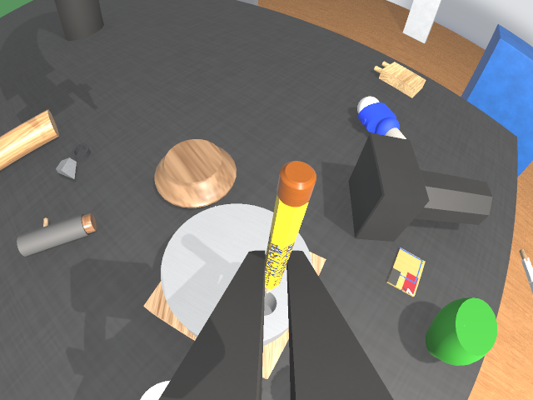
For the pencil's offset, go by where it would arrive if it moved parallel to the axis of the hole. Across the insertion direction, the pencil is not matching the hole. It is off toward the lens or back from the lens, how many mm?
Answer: Back from the lens, 3 mm.
